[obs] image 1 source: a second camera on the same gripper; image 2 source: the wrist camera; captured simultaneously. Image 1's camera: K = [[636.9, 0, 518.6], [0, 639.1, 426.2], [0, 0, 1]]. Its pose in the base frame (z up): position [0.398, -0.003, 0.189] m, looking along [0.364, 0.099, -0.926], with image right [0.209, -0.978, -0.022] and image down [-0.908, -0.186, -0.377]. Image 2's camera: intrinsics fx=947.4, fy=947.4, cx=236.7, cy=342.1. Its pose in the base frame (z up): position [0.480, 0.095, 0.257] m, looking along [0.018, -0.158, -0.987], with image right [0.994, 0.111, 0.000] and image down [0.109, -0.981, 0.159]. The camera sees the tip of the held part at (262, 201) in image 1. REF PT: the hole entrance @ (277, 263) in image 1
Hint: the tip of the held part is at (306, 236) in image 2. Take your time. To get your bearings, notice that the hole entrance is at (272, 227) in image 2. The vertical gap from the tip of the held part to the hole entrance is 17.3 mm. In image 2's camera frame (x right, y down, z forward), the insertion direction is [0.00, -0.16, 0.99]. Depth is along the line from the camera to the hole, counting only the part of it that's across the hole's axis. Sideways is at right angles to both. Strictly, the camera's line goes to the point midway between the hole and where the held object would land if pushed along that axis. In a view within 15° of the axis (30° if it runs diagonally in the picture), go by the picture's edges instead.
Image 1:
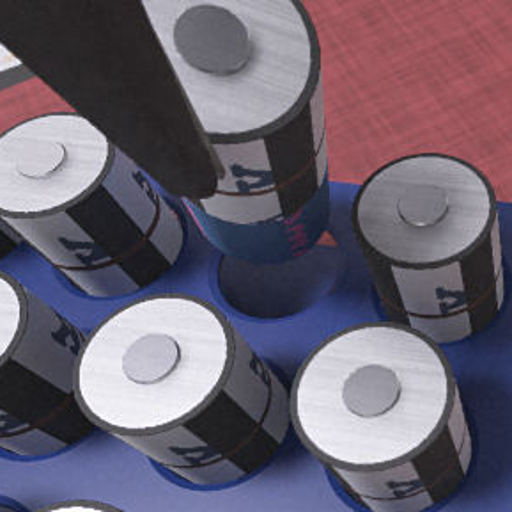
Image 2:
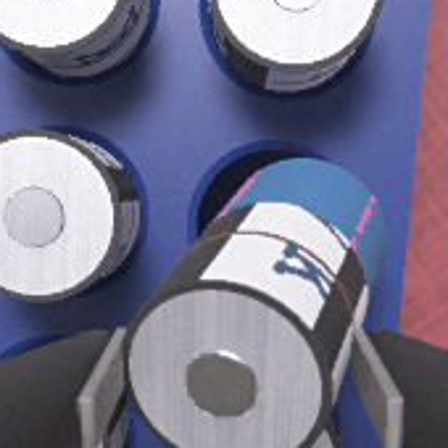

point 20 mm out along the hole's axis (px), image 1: (246, 213)
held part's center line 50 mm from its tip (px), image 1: (226, 83)
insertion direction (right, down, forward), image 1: [0.02, 0.38, 0.93]
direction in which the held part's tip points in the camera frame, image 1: [-0.26, 0.07, 0.96]
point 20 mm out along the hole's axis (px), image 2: (275, 231)
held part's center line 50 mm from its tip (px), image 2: (242, 348)
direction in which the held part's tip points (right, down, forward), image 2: [0.26, -0.45, 0.85]
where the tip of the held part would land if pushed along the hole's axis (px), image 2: (300, 233)
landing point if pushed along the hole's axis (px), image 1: (287, 245)
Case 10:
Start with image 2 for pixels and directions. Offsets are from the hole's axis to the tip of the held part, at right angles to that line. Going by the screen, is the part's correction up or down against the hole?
The correction is up on the screen.
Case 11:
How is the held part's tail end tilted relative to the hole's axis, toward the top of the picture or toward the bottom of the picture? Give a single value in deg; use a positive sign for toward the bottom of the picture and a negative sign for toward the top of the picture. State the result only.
18
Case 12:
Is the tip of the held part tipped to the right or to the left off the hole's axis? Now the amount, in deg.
right, 15°
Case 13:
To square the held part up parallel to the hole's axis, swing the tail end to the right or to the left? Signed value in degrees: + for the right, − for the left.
15
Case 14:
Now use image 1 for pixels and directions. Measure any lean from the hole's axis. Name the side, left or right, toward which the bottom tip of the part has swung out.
left
